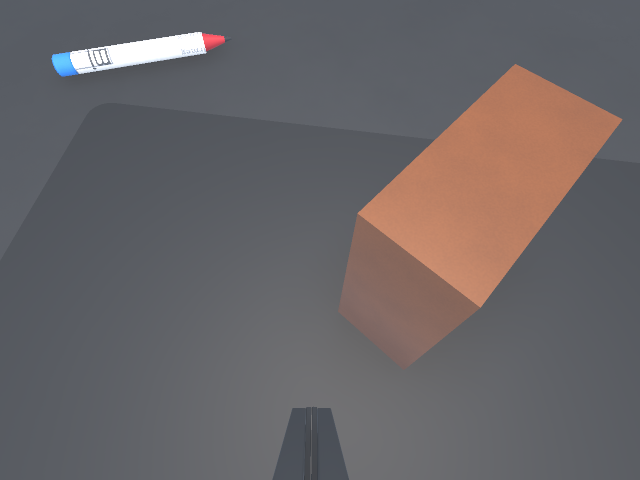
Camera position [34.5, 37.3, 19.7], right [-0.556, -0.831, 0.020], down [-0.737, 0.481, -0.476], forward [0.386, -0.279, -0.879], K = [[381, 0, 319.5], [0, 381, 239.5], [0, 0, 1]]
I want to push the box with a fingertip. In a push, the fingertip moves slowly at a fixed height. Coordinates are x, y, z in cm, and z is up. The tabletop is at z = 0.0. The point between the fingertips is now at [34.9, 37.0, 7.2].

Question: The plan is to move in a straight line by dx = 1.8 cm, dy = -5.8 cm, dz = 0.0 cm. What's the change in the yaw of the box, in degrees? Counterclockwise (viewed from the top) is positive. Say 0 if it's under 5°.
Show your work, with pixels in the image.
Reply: The push goes from [311, 424] to [419, 278].
In the image, it goes mostly up.
The center of mass is at [453, 233]. Projected to the push's height, it's at [472, 204].
The push's line passes through the center of mass.
Pushing up, through the center of mass, slides it with almost no turn.
Answer: 0

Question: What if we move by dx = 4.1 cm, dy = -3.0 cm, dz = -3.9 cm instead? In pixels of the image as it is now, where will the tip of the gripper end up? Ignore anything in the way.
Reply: [317, 303]

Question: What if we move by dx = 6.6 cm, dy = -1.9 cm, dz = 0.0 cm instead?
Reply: [257, 231]
